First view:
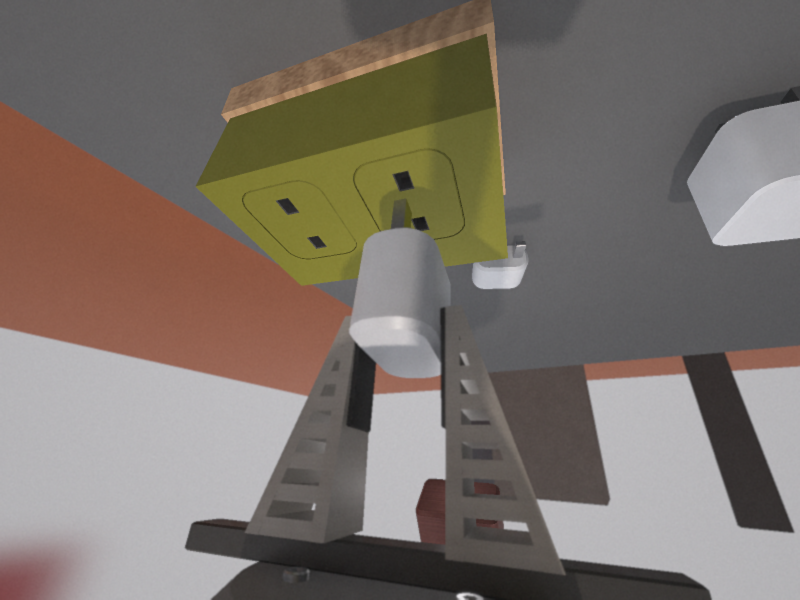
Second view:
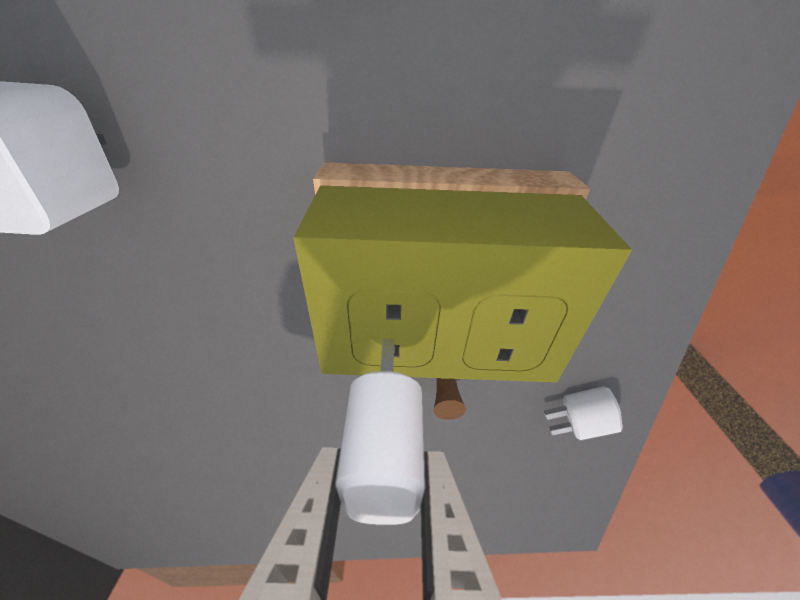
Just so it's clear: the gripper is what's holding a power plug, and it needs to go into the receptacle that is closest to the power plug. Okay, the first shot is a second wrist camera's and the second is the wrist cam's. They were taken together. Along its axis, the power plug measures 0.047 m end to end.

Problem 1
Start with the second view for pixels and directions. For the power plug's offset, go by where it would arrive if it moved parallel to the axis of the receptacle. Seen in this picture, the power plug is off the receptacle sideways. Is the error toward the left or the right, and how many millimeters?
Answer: Toward the left, 1.1 mm
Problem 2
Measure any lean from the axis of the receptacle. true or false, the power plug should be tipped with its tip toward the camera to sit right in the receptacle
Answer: false
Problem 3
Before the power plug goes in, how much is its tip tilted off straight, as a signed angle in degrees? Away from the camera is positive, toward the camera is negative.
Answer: -2°
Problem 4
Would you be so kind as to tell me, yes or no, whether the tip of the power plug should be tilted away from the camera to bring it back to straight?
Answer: Yes
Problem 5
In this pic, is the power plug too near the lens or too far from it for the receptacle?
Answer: Too far
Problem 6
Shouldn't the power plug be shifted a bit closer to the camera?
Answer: Yes
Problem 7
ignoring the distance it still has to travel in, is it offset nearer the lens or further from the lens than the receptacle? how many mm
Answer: further from the lens, 1.6 mm
